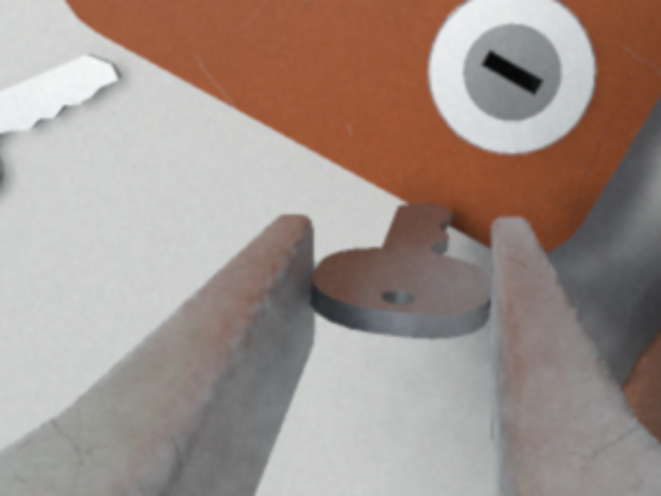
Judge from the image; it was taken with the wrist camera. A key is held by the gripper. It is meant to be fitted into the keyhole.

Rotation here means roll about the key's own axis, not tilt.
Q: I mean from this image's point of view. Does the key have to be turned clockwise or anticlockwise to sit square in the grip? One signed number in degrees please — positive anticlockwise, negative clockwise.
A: 6
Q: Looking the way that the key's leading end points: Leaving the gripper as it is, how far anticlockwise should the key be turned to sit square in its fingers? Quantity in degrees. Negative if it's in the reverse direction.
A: 6
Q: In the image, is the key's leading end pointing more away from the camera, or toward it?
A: Away
